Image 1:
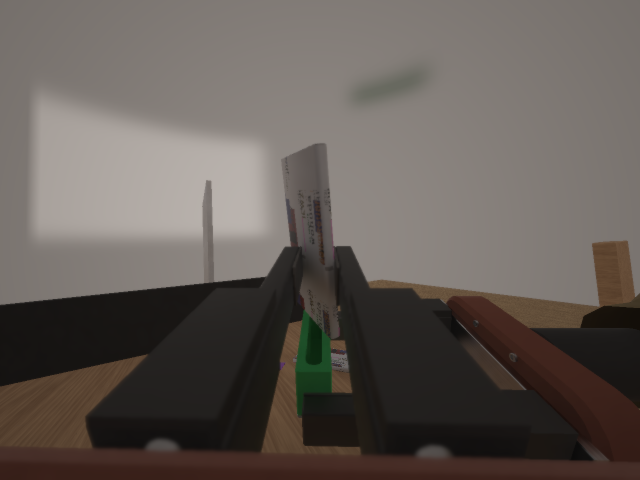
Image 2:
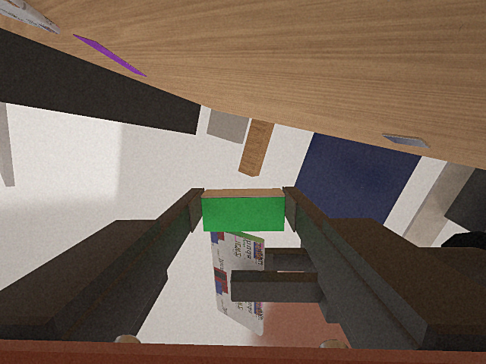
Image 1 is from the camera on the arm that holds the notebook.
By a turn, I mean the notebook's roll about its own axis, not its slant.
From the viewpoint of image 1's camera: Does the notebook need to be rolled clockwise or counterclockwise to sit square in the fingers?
Clockwise

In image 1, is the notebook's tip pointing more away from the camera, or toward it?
Away

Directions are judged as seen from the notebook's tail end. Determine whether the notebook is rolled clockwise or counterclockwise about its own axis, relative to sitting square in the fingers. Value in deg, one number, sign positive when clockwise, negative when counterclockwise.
-28

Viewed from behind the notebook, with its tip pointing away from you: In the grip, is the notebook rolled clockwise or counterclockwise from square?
Counterclockwise
